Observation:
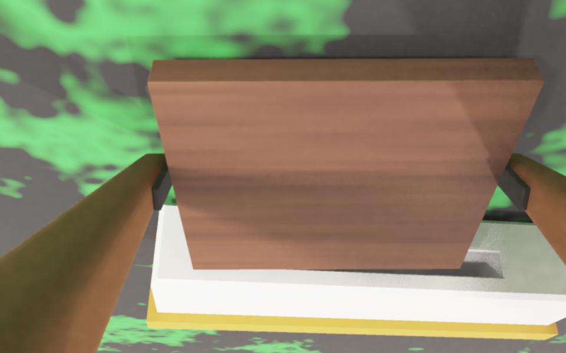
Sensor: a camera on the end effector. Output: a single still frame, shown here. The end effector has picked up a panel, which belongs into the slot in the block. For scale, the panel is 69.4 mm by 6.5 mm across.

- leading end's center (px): (325, 258)
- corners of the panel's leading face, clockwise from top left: (195, 248), (454, 248), (459, 269), (193, 270)
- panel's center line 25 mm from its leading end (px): (331, 201)
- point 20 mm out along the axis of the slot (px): (405, 231)
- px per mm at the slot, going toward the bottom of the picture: 3.4
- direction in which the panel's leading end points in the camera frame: [0.01, 0.65, 0.76]
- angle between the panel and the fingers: 64°
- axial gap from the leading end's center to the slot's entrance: 5.5 mm
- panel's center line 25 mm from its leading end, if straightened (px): (347, 221)
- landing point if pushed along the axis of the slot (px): (321, 265)
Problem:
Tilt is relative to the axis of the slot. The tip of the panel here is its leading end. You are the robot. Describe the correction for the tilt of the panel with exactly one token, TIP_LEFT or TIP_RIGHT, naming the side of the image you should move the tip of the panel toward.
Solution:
TIP_LEFT
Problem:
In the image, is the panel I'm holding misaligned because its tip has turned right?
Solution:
Yes
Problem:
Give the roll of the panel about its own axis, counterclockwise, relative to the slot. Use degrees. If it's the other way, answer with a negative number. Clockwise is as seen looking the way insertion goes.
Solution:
-1
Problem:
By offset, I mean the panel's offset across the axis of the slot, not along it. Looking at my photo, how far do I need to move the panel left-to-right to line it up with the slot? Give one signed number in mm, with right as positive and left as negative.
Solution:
+17.2 mm
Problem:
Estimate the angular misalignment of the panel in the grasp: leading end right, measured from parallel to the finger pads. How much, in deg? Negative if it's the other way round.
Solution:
0
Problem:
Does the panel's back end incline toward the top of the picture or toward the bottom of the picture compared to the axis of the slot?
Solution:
up
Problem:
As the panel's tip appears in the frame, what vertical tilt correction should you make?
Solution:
Tip tilted up
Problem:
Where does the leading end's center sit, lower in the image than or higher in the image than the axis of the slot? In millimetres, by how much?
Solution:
2.7 mm lower
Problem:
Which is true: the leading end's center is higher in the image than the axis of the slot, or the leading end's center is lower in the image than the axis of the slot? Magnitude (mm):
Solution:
2.7 mm lower
